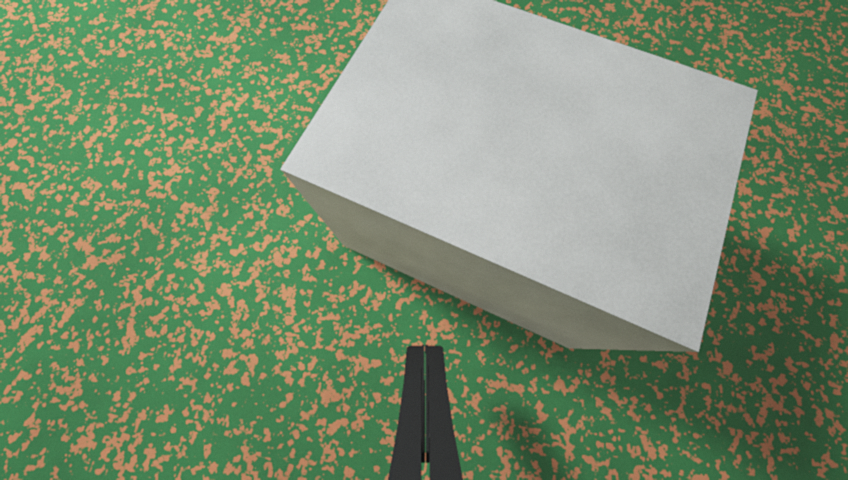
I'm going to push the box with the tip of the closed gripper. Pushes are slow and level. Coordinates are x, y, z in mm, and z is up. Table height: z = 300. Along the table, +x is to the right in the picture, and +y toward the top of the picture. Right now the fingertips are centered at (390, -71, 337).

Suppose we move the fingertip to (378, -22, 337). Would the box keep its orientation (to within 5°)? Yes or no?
No
